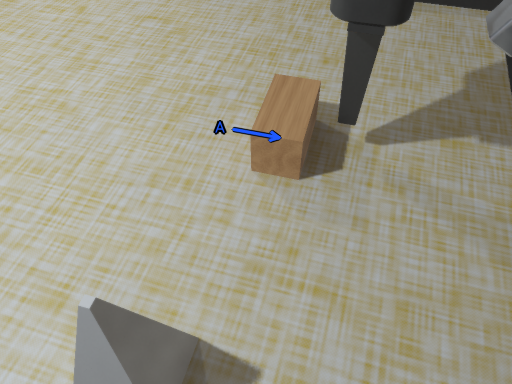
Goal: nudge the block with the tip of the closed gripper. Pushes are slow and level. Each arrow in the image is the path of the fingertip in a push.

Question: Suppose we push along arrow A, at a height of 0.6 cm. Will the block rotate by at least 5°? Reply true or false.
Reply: false
